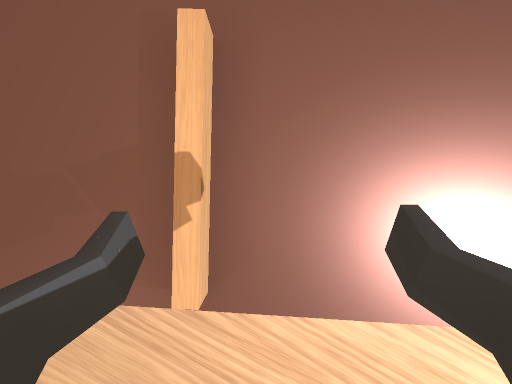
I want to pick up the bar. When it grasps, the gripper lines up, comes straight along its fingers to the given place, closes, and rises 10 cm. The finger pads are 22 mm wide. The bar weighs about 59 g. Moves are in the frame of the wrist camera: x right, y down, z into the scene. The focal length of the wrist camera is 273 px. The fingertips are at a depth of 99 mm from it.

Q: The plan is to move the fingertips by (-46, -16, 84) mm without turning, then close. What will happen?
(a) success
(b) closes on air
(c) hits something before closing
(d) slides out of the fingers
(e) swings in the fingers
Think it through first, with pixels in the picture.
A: Open fingertips: (123, 191) and (260, 187)
Their height above the table: 20 mm
Way in: clear.
The fingers overlap it by 20 mm from their tips.
Width at the pads: 18 mm
Once gripped, the pads press on it head-on.
Weight: about 59 g
Center of mass: (193, 162)
The pads can hold that.
Answer: a

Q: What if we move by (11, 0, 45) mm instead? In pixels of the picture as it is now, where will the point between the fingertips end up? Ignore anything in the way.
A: (281, 219)

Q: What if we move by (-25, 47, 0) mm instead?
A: (193, 361)

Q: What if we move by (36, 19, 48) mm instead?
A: (327, 253)
